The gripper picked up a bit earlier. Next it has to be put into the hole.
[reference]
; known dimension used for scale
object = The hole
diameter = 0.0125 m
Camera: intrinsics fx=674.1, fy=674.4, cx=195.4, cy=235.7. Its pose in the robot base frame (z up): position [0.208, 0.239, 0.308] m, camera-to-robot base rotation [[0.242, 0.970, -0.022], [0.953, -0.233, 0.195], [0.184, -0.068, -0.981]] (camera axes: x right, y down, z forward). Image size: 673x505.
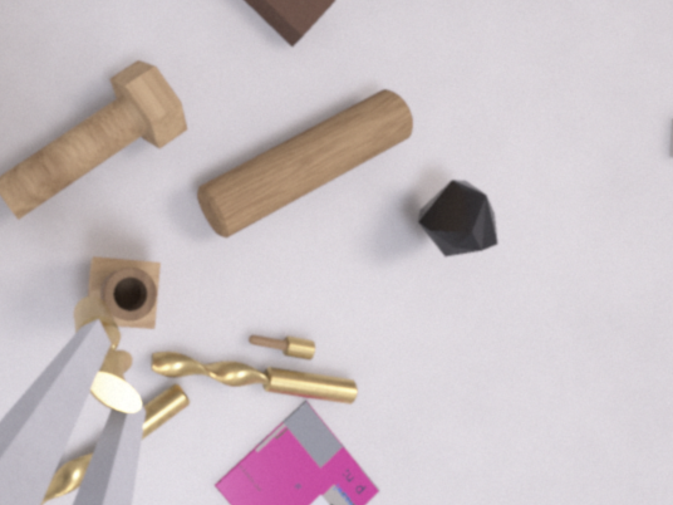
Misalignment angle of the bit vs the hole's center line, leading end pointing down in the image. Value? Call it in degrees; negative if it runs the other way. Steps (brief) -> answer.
Leading end at [91, 313]
50 mm back along its center line: [100, 343]
If it were straight, that would be at [97, 321]
The difference has a component of 21.7 px down in the image
At about 3.95 px/mm, that's 21.7 / 3.95 = 5.5 mm
Its rear end leans asin(5.5 / 50) = 6° that way, so its leading end points up in the image
Final answer: -6
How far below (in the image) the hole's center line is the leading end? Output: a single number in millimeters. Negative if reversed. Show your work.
Leading end at [91, 313], hole at [130, 294]
Gap along the axis ≈ 22.9 mm
Pushed straight in, it lands at [89, 310]
Its miss has a component of 16.1 px down in the image
Scale that way ≈ 2.76 px/mm
Offset = 16.1 / 2.76 = 5.8 mm
Final answer: 5.8
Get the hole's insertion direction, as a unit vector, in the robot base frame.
[0.00, 0.00, -1.00]
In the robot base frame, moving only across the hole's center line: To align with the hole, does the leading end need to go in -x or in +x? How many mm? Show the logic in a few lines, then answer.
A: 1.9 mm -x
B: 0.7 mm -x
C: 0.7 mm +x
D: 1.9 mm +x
Move right ≈ 14.8 mm, along [0.25, 0.97, 0.00]
Move down in the image ≈ -5.8 mm, along [0.97, -0.25, 0.00]
x: 14.8 × 0.25 + -5.8 × 0.97 = -1.9 mm
Final answer: A
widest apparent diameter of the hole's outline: 34 px
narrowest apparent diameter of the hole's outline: 34 px
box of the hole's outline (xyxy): [113, 277, 147, 311]
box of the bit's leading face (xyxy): [76, 299, 105, 327]
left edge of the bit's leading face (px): [76, 313]
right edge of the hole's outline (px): [147, 294]
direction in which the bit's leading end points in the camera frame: [-0.20, -0.04, 0.98]
